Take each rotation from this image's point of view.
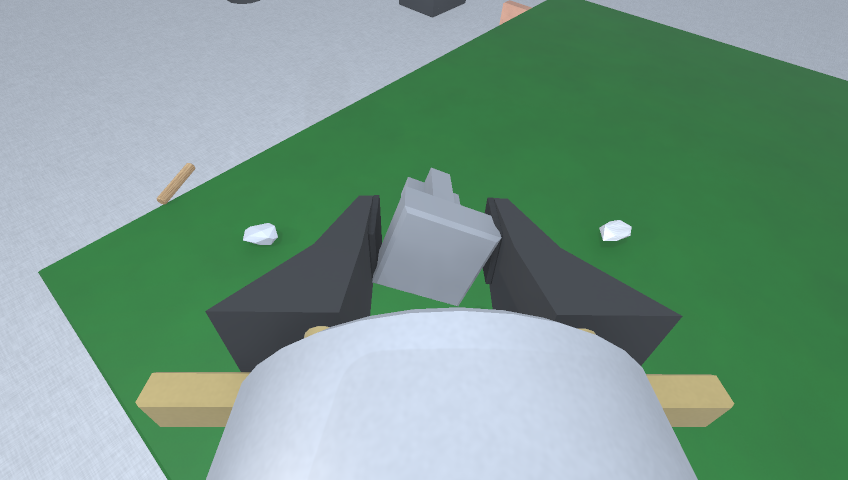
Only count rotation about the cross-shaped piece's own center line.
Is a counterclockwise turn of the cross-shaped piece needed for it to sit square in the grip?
Yes
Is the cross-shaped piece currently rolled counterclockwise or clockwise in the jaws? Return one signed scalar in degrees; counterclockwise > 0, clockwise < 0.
-20
